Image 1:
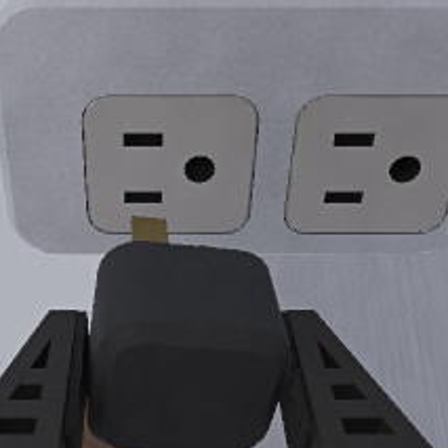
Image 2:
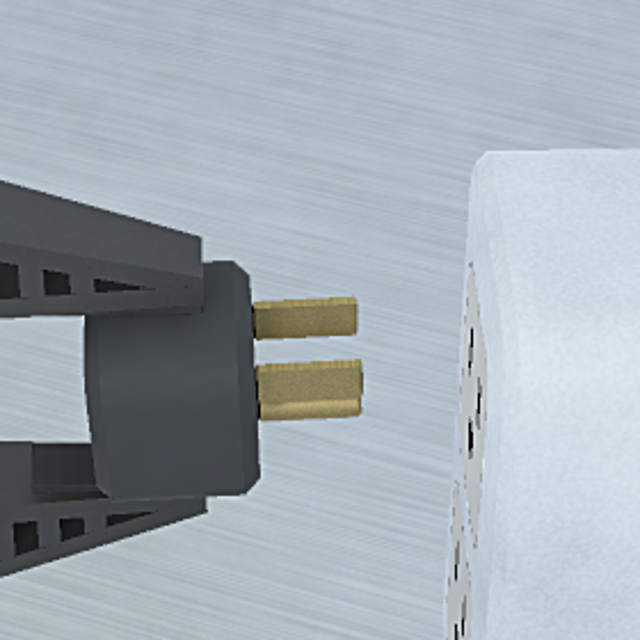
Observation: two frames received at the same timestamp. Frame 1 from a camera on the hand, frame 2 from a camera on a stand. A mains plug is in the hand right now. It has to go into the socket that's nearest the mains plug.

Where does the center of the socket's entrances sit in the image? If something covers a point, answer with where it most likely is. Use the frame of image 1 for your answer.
(169, 169)

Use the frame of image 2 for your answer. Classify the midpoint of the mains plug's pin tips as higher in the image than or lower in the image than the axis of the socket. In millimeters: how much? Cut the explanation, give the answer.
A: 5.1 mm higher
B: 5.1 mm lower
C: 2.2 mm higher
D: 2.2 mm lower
A

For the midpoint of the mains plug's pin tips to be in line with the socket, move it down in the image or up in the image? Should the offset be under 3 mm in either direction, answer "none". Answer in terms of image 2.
down

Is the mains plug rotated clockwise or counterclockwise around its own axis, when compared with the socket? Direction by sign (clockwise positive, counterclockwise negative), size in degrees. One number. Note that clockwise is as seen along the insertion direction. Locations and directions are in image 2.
8.2

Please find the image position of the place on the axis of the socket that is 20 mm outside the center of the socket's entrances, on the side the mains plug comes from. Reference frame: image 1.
(171, 226)

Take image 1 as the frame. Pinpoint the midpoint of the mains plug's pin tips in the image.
(170, 250)

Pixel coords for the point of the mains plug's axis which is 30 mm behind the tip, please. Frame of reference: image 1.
(183, 361)

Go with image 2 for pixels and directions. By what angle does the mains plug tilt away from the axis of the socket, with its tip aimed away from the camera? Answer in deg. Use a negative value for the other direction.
-1.6

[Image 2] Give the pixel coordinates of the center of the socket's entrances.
(472, 406)

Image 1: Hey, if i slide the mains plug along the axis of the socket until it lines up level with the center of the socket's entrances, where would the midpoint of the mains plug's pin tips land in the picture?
(169, 206)

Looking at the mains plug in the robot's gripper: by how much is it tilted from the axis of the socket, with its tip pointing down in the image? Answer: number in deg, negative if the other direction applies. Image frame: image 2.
-2.0

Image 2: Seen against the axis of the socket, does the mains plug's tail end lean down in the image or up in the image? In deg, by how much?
down, 2.0°

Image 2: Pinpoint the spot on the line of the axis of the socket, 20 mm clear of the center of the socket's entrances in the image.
(332, 408)

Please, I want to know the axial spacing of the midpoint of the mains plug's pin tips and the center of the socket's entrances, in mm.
15.6 mm

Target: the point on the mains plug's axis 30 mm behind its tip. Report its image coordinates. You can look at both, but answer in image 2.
(153, 382)

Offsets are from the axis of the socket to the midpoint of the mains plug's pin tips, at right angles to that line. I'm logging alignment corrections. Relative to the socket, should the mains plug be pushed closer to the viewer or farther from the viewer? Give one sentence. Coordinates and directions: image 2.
It should be pushed closer to the viewer.

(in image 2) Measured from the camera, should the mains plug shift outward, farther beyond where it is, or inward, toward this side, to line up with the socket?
Inward

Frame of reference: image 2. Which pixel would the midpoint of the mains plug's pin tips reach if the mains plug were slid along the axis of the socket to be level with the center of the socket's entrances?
(467, 370)

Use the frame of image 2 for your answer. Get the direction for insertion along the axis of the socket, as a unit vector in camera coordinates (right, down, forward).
[1.00, -0.02, 0.03]

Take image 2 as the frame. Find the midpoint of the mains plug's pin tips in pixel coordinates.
(360, 372)
